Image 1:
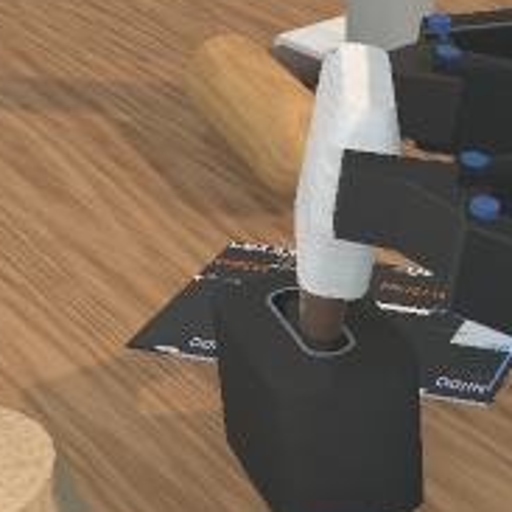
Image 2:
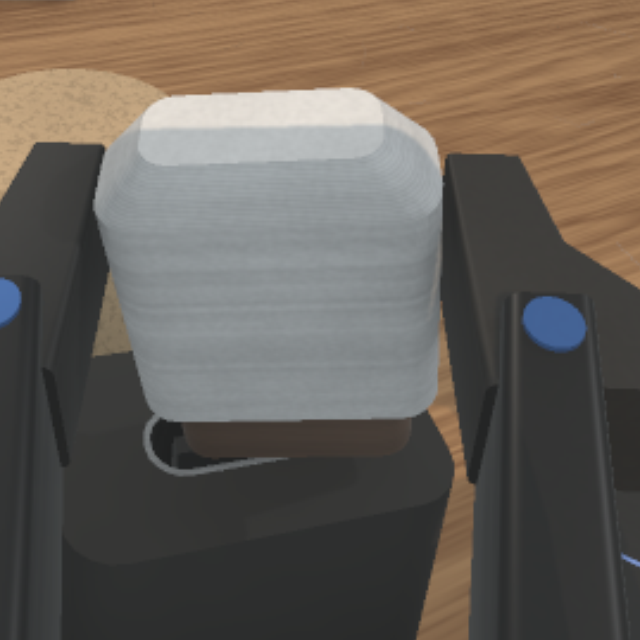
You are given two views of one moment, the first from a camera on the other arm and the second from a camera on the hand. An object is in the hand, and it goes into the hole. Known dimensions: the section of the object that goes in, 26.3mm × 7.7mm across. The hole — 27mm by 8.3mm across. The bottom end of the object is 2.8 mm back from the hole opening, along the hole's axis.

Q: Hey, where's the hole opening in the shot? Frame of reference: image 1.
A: (309,320)
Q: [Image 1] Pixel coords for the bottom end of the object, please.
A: (318,296)
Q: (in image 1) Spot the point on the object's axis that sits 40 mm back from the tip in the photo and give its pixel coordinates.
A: (357,118)
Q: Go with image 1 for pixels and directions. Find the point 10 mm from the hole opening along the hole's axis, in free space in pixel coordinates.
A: (306,273)
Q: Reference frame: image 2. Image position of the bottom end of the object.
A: (296,425)
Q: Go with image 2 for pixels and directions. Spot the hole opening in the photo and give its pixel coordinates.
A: (262,426)
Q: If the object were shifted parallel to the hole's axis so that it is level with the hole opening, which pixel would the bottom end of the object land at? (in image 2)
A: (294,443)
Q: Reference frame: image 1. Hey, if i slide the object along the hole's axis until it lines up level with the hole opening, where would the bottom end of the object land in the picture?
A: (319,309)
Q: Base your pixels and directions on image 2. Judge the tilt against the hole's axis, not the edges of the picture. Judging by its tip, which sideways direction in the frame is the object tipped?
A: Right
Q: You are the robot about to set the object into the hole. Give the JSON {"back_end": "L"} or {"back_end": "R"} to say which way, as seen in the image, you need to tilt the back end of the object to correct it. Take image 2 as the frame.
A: {"back_end": "R"}
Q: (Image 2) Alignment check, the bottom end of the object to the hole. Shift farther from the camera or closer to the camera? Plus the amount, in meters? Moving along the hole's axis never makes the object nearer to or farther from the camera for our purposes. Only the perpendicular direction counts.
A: Farther, 0.0016 m
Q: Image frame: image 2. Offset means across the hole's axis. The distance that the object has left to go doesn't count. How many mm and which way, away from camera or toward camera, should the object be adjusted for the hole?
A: 1.6 mm away from the camera.
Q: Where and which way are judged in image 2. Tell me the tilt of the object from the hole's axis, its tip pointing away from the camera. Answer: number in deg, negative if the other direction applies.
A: +14
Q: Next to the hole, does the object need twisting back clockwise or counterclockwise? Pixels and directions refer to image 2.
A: counterclockwise
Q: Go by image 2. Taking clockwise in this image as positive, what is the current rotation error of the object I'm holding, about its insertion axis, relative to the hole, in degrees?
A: +18°
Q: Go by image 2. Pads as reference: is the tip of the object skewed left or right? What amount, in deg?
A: Right, 5 degrees
